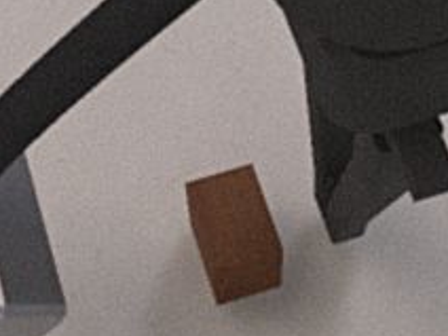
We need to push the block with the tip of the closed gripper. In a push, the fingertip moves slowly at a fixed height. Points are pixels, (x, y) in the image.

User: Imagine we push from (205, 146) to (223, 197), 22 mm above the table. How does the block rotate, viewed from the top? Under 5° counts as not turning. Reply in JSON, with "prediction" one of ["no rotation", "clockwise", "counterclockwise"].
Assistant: {"prediction": "no rotation"}
